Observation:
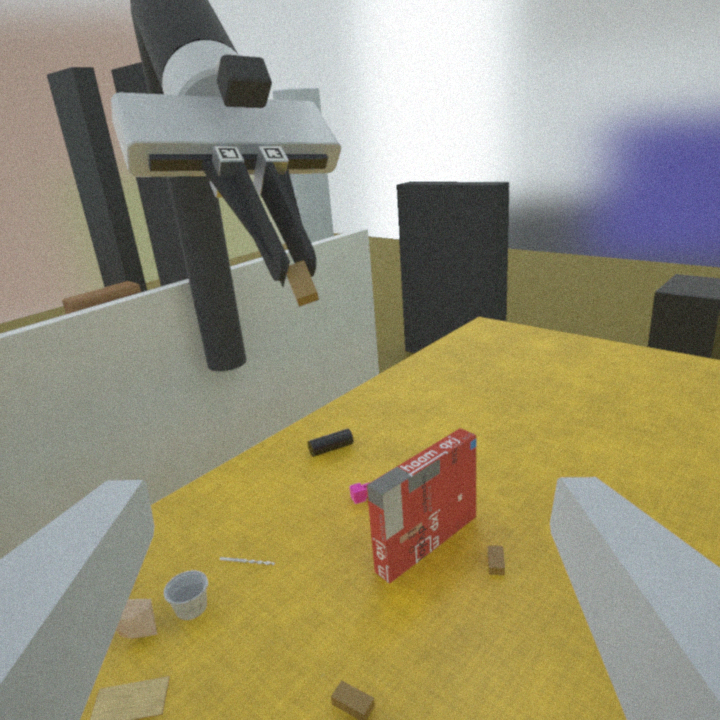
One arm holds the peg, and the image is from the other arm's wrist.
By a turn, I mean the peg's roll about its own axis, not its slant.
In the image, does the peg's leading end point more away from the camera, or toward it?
toward
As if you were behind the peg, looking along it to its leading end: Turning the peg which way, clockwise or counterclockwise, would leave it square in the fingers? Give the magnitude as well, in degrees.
counterclockwise, 23°
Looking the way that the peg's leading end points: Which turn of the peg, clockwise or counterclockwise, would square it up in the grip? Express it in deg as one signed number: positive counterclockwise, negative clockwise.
23
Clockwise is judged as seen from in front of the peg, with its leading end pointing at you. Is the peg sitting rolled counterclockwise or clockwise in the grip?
counterclockwise
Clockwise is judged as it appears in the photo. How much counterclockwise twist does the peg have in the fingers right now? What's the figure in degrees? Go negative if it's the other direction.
23
